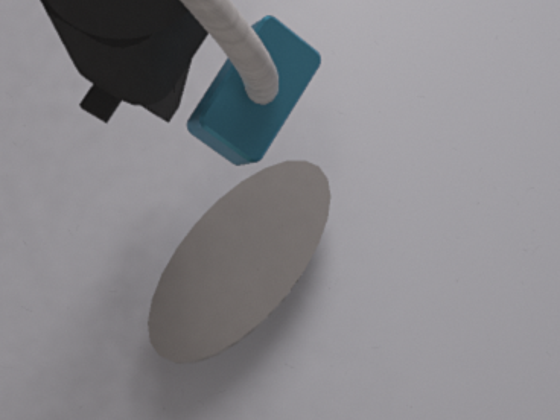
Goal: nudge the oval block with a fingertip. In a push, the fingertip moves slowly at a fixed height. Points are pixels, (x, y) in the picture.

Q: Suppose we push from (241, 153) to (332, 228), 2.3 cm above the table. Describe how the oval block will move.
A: It slides, and turns clockwise by about 40° (seen from above).
